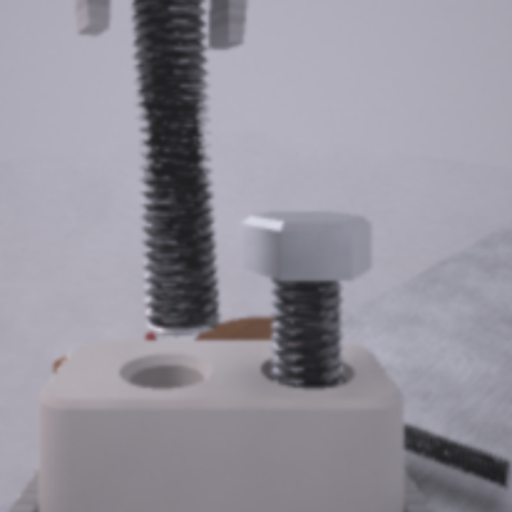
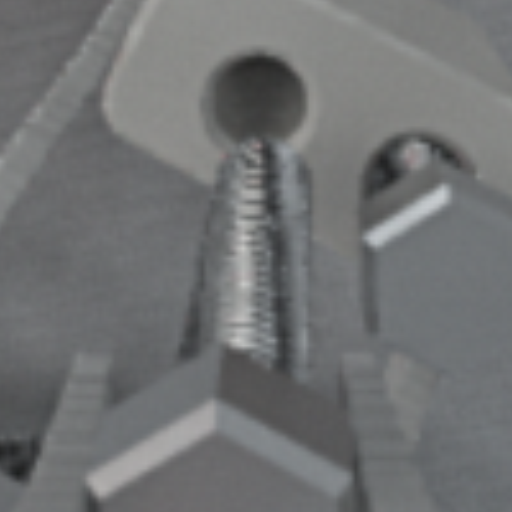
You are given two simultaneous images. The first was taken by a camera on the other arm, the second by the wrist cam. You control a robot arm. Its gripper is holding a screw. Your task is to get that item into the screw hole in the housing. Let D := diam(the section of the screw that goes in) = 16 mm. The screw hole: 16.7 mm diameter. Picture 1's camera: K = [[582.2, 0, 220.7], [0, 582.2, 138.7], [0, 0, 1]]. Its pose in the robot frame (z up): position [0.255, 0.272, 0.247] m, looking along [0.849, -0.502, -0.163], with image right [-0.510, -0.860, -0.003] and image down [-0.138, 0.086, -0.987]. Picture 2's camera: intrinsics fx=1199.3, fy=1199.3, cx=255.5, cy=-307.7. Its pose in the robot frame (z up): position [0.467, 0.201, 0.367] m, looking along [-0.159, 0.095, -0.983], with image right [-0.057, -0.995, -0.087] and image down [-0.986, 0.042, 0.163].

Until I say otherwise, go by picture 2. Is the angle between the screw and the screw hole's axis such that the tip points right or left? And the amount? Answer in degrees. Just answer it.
3° right
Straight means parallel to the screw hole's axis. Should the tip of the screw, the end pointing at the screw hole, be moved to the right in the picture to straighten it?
No
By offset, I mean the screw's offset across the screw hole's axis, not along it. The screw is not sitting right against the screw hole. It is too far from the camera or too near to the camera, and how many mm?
Too far from the camera, by 8 mm.
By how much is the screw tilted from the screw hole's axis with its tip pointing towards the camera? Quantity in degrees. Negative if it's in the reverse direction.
0
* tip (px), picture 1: (183, 324)
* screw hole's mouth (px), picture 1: (166, 369)
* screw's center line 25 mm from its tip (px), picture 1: (177, 205)
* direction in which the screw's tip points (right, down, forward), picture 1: [0.05, 1.00, 0.00]
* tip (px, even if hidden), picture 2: (263, 182)
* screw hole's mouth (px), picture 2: (259, 106)
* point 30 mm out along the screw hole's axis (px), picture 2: (261, 176)
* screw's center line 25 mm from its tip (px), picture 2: (255, 254)
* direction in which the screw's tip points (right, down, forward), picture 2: [0.05, 0.00, 1.00]
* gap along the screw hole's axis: 12 mm
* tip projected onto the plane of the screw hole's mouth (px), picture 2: (262, 154)
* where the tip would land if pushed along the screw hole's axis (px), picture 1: (183, 382)
